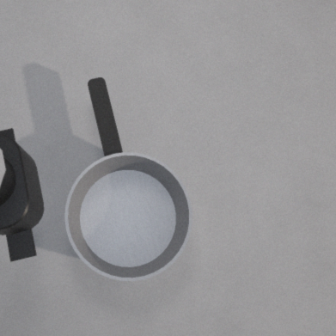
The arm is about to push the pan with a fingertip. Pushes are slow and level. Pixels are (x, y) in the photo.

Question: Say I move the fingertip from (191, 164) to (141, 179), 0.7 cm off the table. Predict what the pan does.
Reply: It slides, and turns counterclockwise by about 10° (seen from above).
